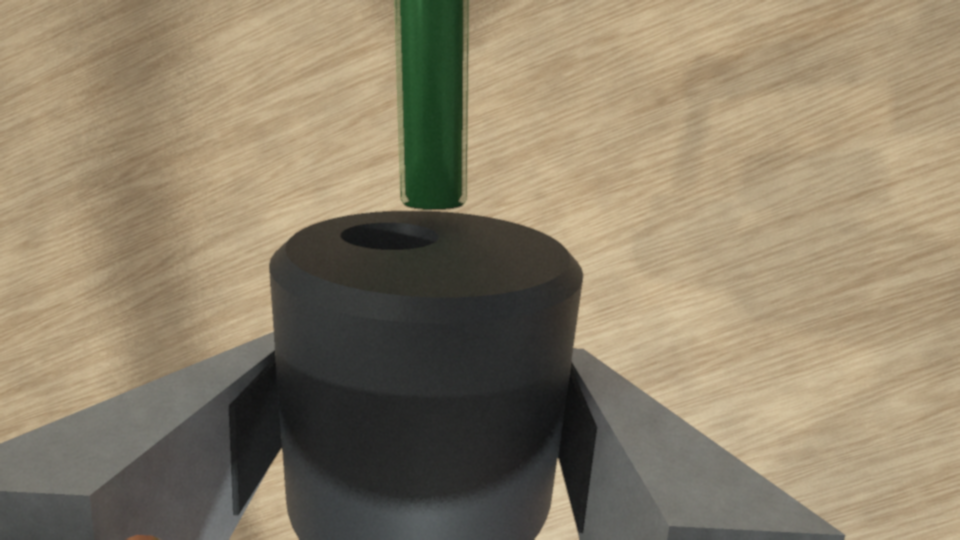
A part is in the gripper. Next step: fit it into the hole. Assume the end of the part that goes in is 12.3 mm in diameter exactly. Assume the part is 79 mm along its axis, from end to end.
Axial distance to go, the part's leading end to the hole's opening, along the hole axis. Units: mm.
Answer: 2.5 mm

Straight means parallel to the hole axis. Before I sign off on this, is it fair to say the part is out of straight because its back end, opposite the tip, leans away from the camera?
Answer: Yes

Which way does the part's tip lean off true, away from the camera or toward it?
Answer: Toward

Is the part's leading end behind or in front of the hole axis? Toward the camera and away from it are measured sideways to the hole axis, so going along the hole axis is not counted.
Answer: behind

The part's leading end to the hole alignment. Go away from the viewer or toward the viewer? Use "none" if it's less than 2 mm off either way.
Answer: toward

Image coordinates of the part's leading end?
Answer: [433, 204]

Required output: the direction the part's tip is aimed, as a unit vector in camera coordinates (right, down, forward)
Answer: [-0.02, 0.95, 0.31]

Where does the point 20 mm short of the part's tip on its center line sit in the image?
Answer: [432, 89]

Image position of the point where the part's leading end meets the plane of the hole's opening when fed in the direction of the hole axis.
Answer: [433, 217]

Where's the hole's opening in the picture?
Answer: [390, 235]

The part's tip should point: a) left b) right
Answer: a

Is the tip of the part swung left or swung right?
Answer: It's swung right.

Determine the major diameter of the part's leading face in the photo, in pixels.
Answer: 60 px

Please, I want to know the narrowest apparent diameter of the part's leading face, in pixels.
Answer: 12 px
